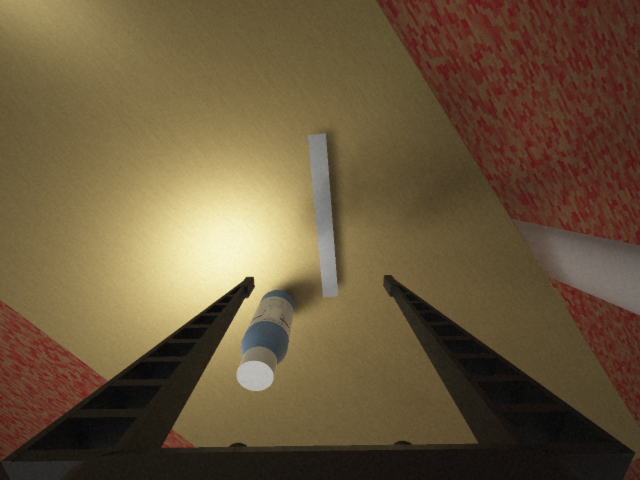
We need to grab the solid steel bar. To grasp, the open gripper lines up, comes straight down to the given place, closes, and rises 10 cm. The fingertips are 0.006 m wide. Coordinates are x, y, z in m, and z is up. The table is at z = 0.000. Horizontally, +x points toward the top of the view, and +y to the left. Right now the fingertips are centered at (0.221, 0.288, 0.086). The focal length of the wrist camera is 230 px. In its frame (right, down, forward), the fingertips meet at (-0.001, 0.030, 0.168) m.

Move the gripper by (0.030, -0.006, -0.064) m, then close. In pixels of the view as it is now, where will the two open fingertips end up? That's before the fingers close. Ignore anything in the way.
(276, 224) and (373, 223)

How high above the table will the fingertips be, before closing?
0.022 m

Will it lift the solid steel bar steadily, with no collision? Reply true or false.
false

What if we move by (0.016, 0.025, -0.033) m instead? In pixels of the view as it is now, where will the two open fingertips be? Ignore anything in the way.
(234, 248) and (344, 247)

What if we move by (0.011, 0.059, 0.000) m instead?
(171, 268) and (302, 267)
